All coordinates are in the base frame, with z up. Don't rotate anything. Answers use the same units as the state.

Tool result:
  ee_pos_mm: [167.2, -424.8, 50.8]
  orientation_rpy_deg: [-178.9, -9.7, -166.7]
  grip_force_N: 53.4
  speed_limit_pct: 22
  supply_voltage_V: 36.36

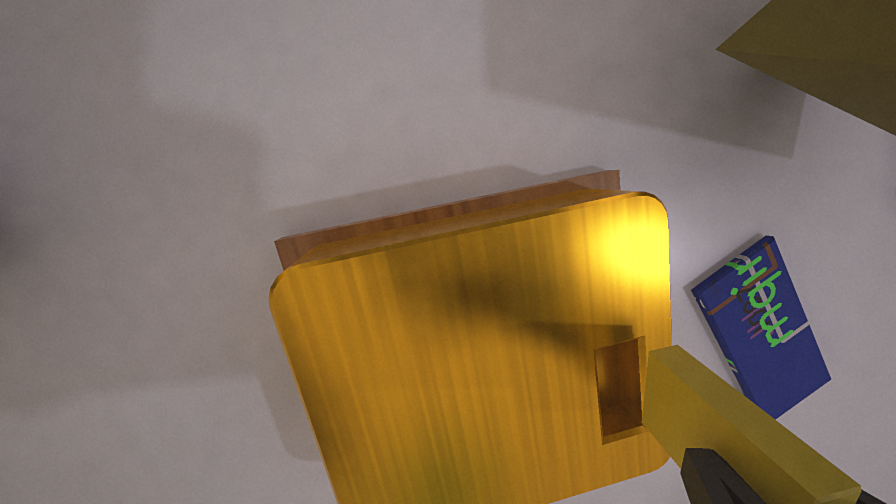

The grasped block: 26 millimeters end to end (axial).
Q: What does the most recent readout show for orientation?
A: [-178.9, -9.7, -166.7]
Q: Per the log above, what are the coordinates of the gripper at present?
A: [167.2, -424.8, 50.8]
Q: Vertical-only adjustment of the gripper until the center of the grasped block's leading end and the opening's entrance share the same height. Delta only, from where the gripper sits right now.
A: [0.0, 0.0, -4.2]
